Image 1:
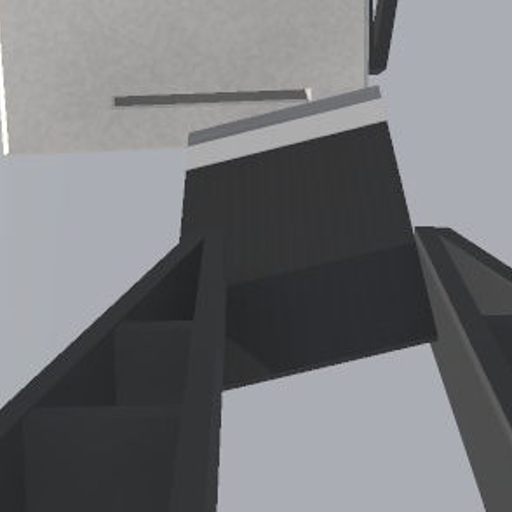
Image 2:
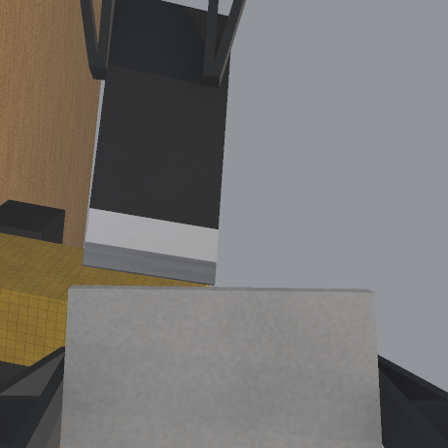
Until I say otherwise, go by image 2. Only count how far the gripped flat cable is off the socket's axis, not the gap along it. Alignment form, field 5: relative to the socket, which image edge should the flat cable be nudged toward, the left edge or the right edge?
Right edge
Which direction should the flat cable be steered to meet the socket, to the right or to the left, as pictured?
It should be steered to the right.
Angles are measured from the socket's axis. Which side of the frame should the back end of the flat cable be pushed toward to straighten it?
Left
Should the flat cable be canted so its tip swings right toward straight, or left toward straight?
Right
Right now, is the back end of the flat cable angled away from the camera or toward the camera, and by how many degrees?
Away from the camera, 3.1 degrees
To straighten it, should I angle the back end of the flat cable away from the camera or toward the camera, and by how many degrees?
Toward the camera, 3.1 degrees
